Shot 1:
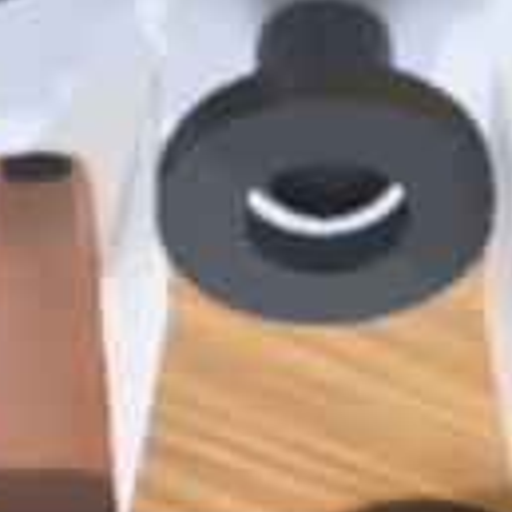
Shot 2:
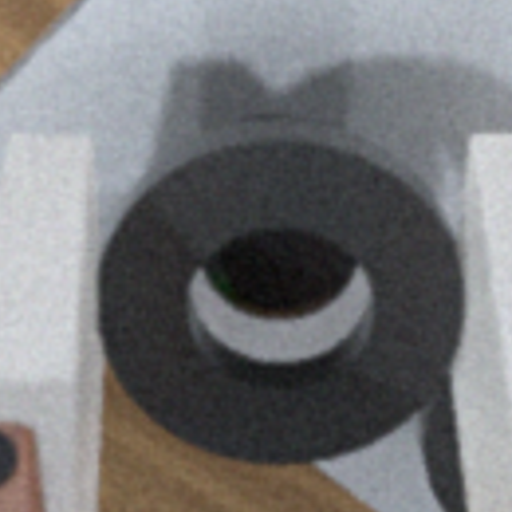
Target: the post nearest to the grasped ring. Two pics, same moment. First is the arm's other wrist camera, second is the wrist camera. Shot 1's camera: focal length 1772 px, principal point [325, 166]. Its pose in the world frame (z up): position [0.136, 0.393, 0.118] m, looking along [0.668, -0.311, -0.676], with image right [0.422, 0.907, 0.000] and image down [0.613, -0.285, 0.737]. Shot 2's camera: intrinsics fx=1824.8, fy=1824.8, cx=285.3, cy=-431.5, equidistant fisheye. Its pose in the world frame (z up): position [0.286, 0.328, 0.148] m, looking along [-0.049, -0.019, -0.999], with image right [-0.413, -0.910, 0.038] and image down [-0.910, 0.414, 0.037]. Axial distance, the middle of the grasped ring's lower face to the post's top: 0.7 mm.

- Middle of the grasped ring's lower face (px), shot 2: [280, 283]
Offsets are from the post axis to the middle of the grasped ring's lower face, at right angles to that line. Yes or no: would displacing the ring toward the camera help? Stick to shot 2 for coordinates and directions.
Yes
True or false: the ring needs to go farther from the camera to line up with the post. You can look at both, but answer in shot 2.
False
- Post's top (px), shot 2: [280, 258]
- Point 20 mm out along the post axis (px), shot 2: [291, 380]
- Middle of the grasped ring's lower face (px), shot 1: [324, 177]
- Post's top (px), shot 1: [324, 186]
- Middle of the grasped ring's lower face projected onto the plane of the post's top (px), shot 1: [324, 171]
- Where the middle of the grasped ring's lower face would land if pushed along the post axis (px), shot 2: [280, 279]
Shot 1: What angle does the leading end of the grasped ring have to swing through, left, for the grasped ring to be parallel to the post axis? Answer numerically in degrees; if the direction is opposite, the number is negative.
-2.1
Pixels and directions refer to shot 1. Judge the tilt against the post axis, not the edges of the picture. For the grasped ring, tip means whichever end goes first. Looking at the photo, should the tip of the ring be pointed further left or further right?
It should be pointed further right.
